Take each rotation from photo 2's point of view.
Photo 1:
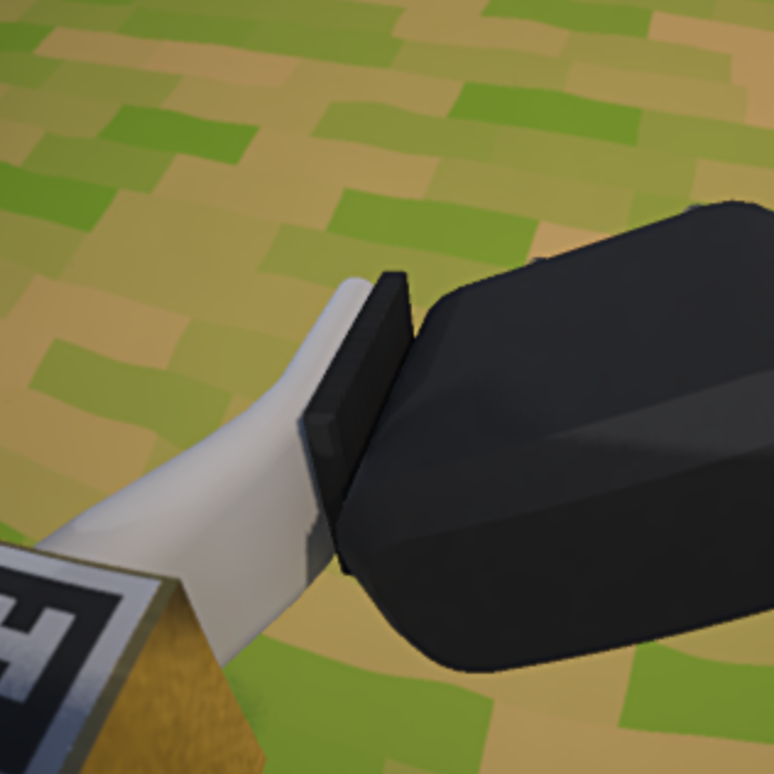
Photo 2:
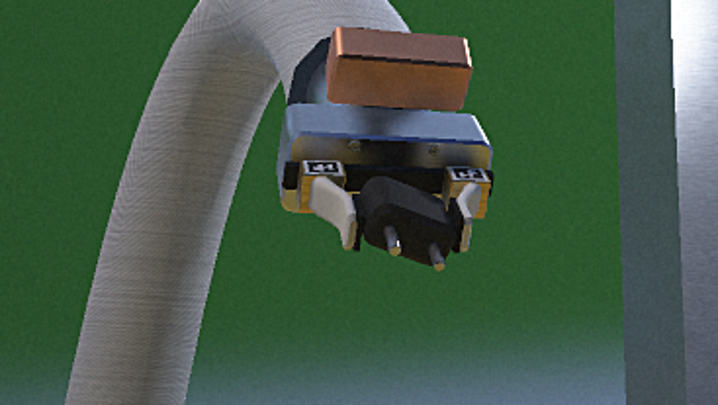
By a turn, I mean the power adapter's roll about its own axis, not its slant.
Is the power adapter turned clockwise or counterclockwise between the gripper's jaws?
clockwise
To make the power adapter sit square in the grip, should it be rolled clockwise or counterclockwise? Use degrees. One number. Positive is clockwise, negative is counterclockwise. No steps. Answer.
-20
